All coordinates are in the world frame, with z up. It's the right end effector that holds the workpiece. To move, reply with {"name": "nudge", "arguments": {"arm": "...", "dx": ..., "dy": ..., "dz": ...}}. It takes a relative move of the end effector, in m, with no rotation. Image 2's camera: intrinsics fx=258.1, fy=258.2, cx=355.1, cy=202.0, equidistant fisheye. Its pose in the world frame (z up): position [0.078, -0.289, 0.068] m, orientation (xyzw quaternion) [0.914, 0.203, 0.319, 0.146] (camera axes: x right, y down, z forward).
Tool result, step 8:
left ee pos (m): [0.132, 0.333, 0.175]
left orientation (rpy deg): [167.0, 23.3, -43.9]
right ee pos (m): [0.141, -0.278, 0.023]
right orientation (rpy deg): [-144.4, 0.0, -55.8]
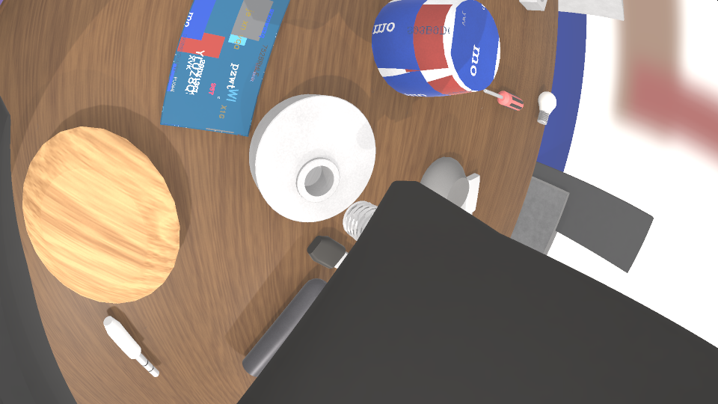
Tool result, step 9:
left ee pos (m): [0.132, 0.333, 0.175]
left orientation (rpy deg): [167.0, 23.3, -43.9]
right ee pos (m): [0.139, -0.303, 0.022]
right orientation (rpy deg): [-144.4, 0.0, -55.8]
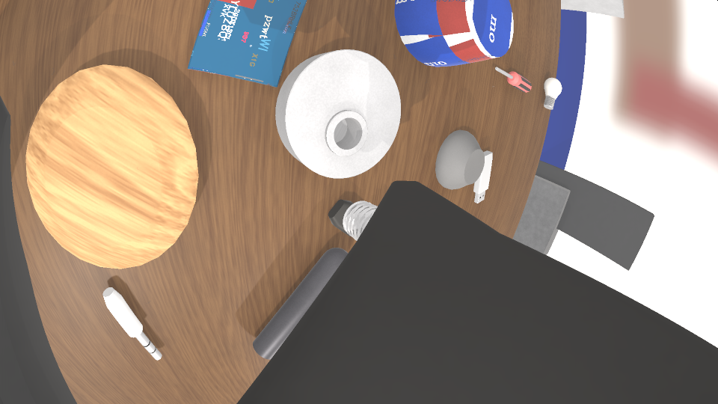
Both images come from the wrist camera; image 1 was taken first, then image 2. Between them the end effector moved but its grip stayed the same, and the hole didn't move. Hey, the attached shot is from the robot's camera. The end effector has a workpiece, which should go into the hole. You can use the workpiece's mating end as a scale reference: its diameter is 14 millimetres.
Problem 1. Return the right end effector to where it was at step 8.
{"name": "nudge", "arguments": {"arm": "right", "dx": 0.002, "dy": 0.025, "dz": 0.001}}

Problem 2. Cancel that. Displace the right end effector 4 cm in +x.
{"name": "nudge", "arguments": {"arm": "right", "dx": 0.040, "dy": 0.000, "dz": 0.000}}
